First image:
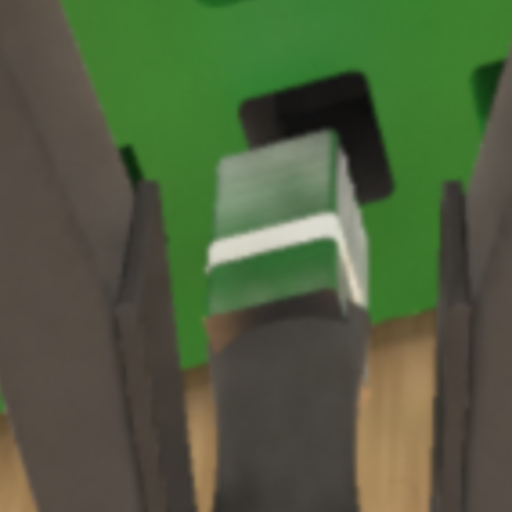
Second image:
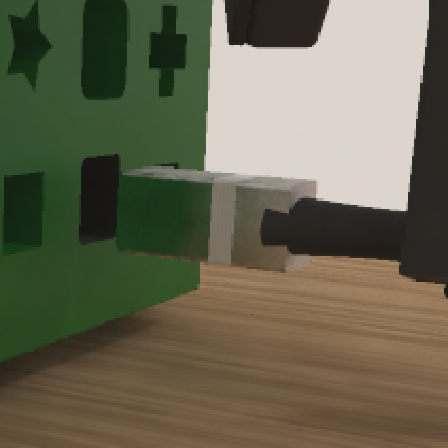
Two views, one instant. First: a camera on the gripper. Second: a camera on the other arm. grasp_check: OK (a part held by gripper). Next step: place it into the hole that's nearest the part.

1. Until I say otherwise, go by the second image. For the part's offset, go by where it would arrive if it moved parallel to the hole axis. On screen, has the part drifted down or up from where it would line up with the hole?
Down

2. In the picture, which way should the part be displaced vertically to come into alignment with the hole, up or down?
Up

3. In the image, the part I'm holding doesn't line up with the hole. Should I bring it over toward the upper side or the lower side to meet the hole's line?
upper

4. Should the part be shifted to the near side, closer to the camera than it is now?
No

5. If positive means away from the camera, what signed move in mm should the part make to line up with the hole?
+2.3 mm
